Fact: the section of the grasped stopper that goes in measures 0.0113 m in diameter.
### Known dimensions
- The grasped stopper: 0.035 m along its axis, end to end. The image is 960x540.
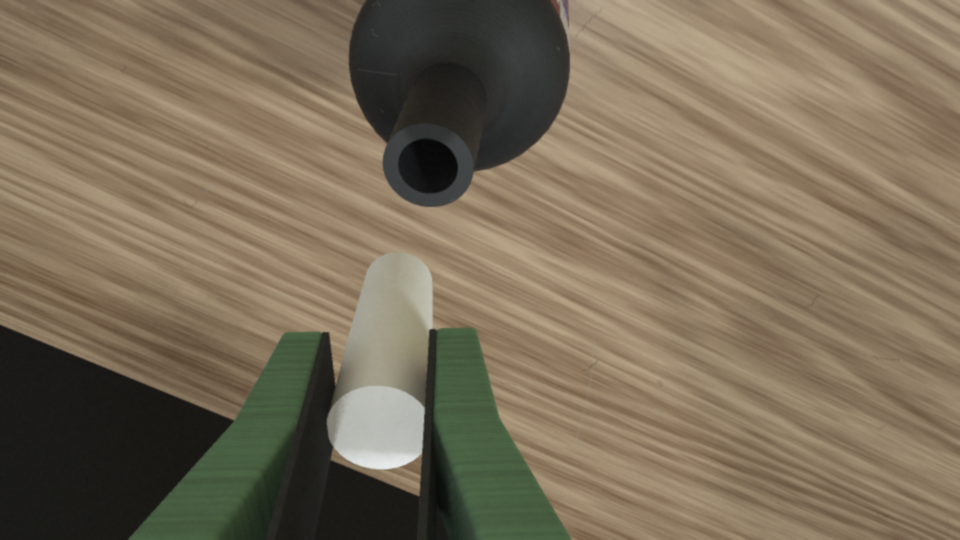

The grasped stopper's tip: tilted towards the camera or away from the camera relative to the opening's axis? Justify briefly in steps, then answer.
If it were straight, the grasped stopper would be seen about 35° from end-on
It's seen about 29° from end-on
Its tail end leans 35 - 29 = 6° towards the camera, so its tip points away from the camera
Answer: away
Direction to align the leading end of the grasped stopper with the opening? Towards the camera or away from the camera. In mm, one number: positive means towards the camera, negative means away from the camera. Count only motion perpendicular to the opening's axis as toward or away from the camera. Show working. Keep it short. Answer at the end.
Tip at [398, 282], opening at [427, 166]
Gap along the axis ≈ 41.6 mm
Pushed straight in, it lands at [433, 164]
Its miss has a component of 4.2 px towards the camera
Scale that way ≈ 4.62 px/mm
Offset = 4.2 / 4.62 = 0.9 mm
Answer: -0.9
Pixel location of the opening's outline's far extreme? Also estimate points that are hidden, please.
[420, 192]
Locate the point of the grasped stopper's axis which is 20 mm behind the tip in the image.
[388, 355]
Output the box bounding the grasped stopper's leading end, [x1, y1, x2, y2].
[365, 252, 432, 310]
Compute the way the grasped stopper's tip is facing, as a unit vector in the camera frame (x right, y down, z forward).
[-0.01, -0.46, 0.89]
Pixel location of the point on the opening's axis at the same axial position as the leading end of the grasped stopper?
[391, 284]
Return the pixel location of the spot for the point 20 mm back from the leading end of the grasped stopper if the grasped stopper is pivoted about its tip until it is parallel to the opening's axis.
[373, 365]
